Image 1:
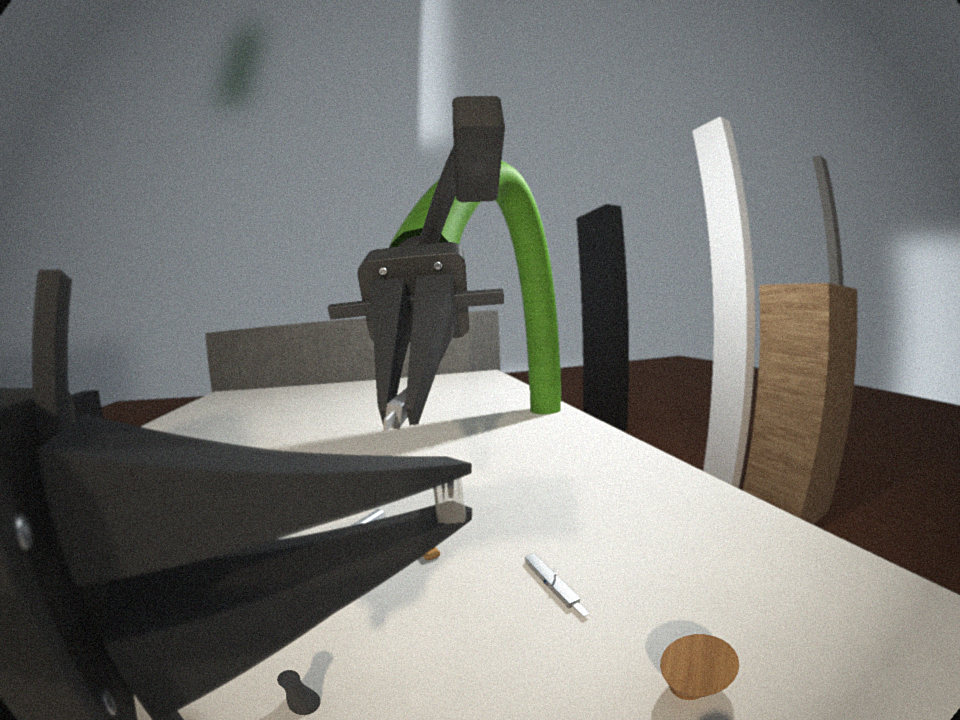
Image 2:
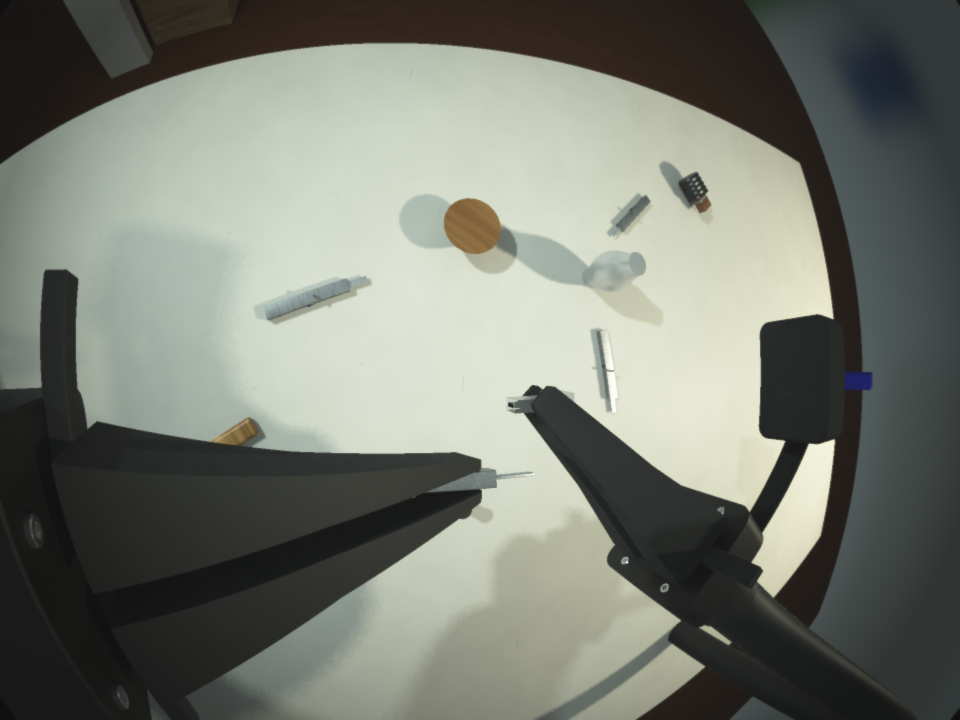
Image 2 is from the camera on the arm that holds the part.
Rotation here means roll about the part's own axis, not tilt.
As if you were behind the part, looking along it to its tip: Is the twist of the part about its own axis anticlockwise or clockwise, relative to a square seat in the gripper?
anticlockwise
